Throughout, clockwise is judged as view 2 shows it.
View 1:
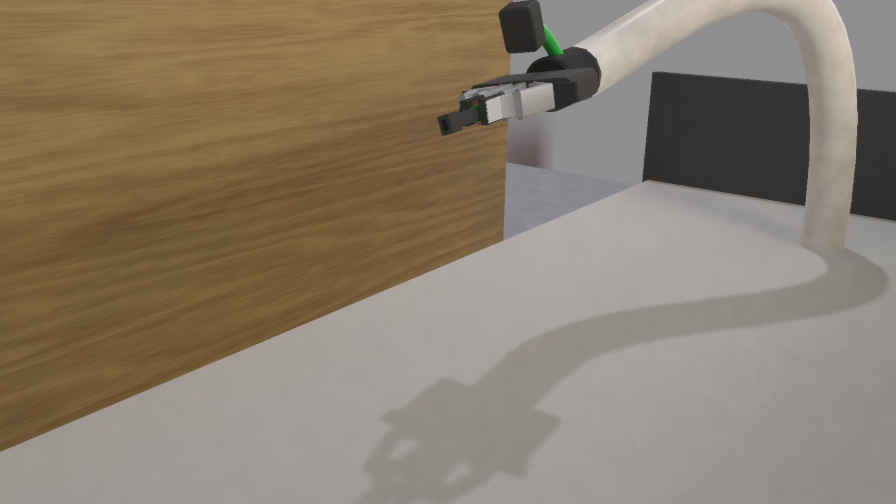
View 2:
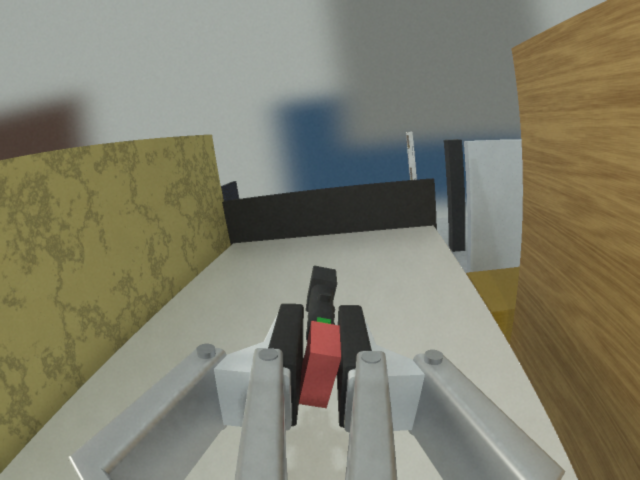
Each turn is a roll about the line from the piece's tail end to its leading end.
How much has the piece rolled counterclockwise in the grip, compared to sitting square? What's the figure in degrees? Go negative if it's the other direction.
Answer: -10
